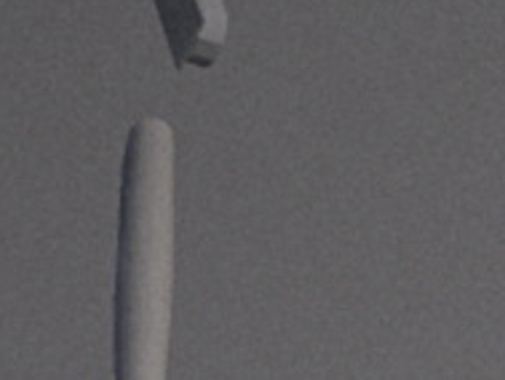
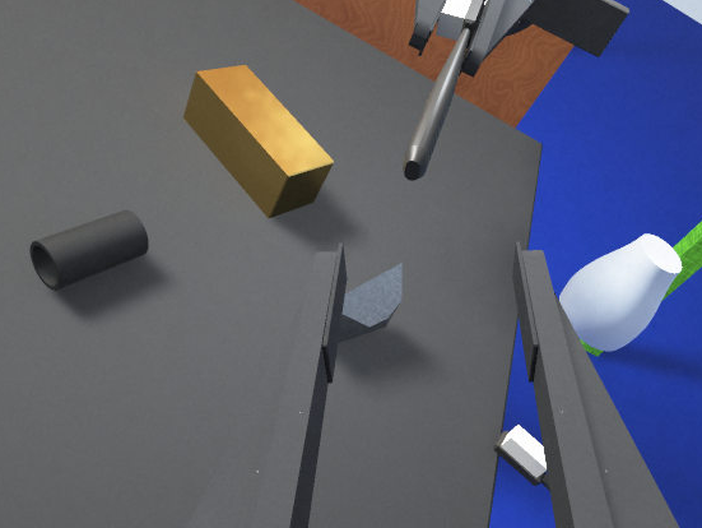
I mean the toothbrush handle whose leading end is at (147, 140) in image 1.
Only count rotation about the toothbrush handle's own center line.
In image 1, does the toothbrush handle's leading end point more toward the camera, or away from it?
away
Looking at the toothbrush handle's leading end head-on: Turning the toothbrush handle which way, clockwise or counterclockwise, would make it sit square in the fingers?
clockwise
